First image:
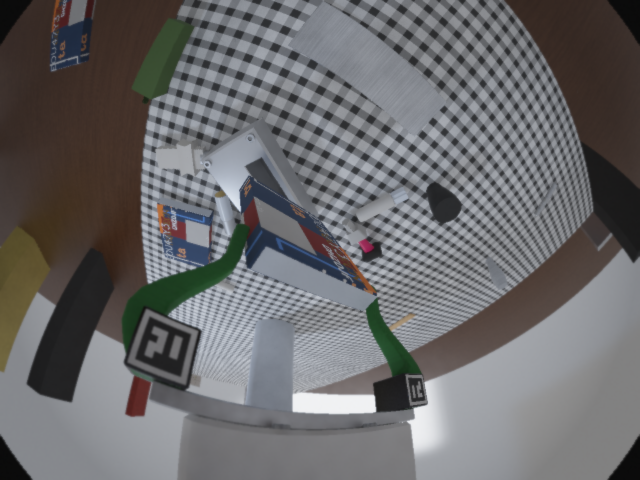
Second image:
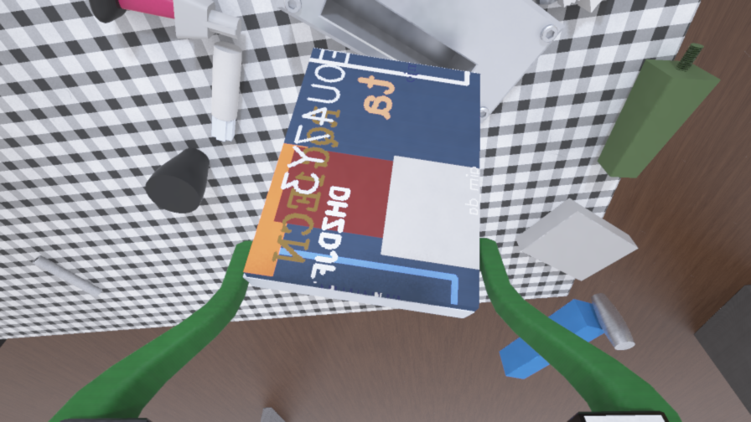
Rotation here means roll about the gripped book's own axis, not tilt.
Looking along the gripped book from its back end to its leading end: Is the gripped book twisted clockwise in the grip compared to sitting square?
Yes
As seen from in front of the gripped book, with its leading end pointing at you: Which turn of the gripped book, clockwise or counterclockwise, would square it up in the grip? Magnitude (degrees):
Clockwise, 4 degrees
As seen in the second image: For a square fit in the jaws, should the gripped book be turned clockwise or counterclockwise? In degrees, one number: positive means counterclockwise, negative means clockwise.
4
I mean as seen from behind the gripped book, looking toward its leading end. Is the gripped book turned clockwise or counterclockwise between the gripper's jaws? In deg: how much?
Clockwise, 4 degrees
